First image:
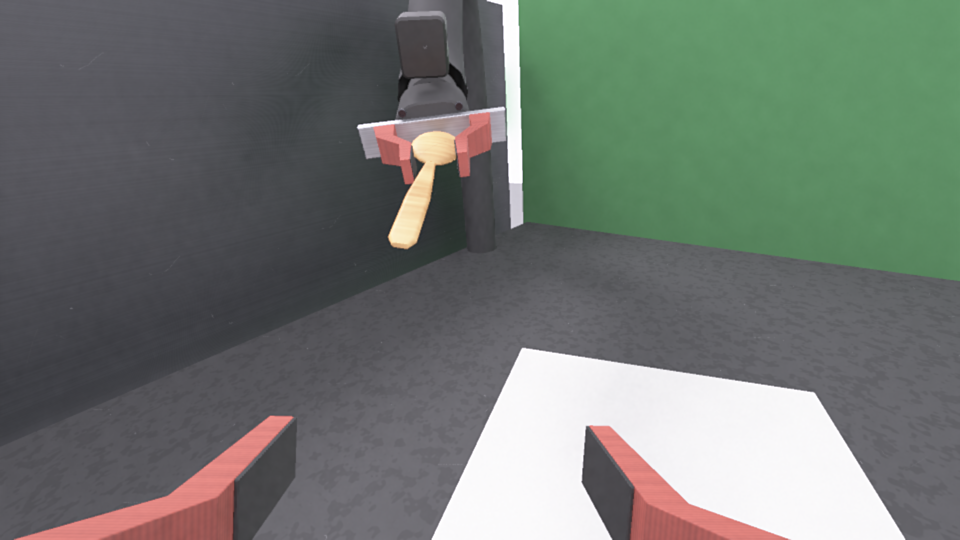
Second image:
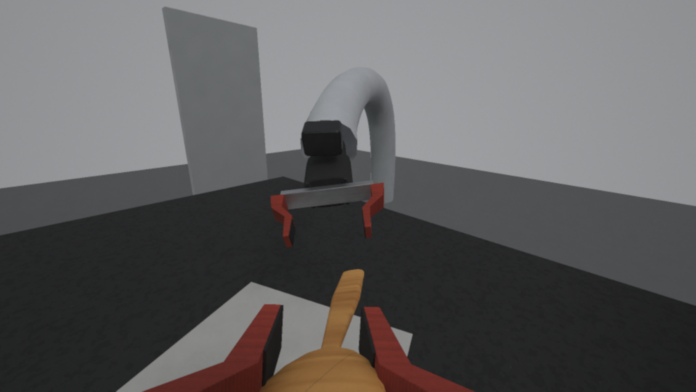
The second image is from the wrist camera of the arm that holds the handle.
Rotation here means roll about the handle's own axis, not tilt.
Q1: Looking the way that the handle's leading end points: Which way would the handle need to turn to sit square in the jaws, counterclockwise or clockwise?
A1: clockwise

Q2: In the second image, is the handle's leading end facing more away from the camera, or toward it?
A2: away

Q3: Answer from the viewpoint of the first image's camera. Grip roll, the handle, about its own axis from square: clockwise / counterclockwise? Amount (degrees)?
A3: clockwise, 12°

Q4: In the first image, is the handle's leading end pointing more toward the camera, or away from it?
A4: toward

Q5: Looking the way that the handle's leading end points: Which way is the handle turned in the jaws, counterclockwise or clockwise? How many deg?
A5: counterclockwise, 12°

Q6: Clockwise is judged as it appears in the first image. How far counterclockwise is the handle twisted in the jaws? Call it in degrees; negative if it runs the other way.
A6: -12
